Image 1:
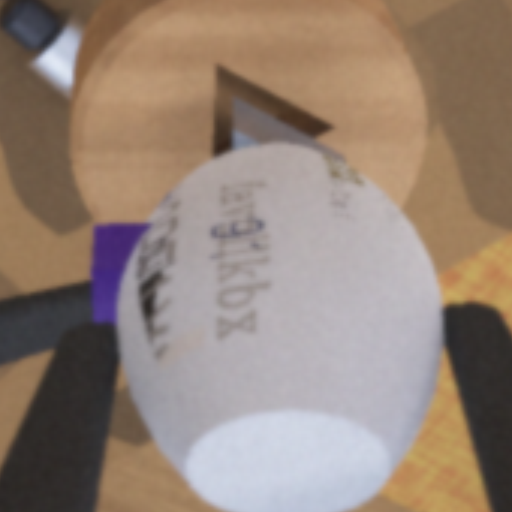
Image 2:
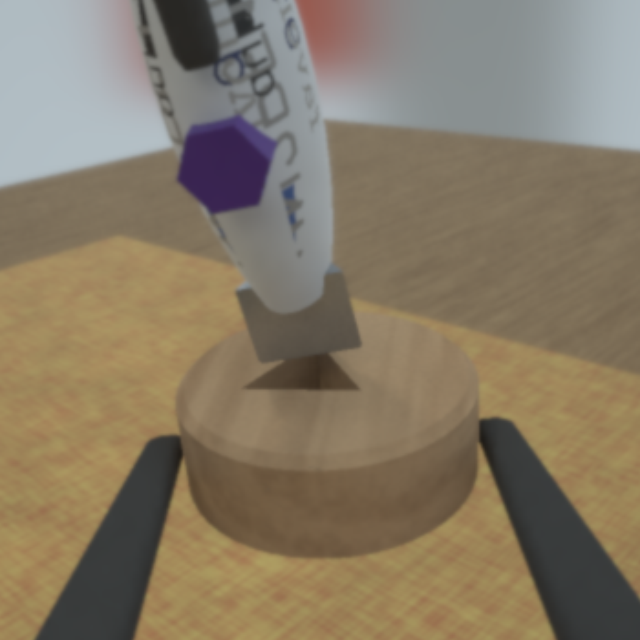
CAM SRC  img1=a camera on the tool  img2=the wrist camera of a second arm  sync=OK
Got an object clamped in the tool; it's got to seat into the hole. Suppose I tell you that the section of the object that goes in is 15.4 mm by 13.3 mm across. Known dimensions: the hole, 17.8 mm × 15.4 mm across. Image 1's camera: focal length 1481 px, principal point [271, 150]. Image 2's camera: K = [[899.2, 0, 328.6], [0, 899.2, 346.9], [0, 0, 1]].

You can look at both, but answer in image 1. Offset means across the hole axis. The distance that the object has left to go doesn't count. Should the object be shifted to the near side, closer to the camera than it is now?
Yes
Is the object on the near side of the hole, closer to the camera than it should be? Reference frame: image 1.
No
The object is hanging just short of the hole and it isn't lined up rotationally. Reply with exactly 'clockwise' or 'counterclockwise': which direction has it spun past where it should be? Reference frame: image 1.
counterclockwise
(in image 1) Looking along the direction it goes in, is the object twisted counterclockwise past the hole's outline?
Yes.
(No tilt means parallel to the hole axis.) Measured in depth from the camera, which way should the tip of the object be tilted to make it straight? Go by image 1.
Toward the camera
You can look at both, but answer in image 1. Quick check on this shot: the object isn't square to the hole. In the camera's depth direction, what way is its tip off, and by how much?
Away from the camera, 10.4°
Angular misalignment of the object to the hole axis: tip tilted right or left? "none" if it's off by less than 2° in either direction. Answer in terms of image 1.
Right
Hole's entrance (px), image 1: [254, 127]
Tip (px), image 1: [271, 154]
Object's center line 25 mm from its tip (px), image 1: [275, 235]
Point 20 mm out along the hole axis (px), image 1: [272, 213]
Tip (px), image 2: [313, 339]
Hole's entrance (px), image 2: [306, 372]
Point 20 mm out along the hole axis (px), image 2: [295, 246]
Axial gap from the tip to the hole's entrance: 4.6 mm
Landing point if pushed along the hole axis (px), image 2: [315, 366]
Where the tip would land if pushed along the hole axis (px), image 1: [267, 136]
